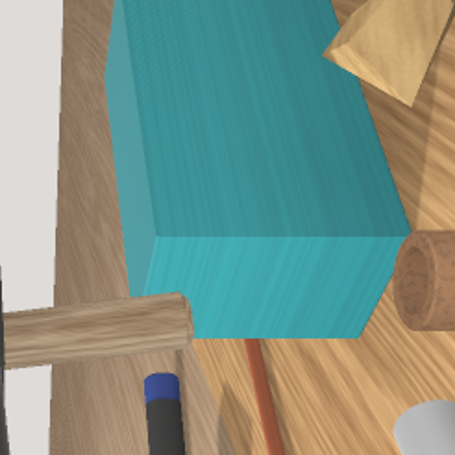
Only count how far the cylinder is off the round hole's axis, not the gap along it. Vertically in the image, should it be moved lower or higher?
Higher

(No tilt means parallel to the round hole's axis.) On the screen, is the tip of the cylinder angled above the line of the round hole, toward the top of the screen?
Yes

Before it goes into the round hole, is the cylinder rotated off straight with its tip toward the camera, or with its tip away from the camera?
It's rotated with its tip toward the camera.

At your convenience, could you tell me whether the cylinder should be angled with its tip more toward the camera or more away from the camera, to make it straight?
Away

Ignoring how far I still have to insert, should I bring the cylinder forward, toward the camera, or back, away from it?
I should bring it forward.
